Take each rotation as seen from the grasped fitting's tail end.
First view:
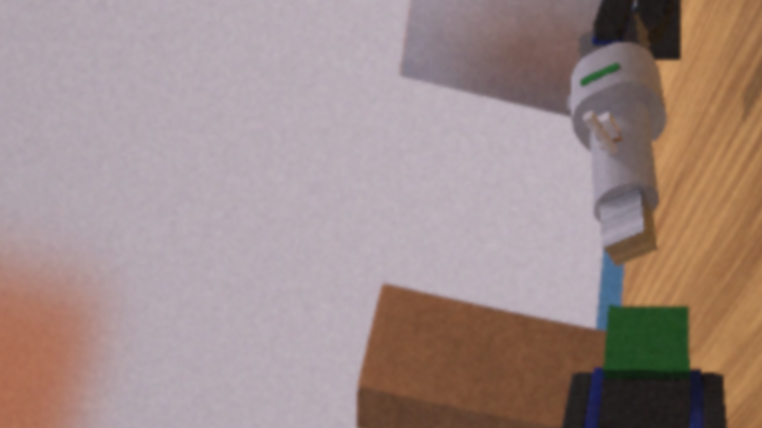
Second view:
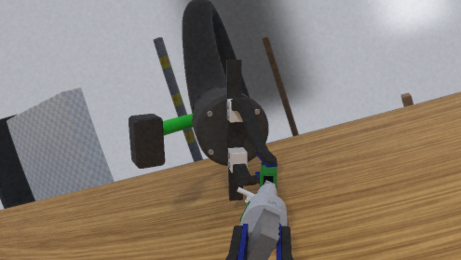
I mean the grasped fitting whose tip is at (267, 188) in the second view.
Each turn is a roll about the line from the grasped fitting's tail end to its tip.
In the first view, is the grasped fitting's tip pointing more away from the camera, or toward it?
Toward
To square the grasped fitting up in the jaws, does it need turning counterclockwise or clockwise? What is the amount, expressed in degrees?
25 deg counterclockwise
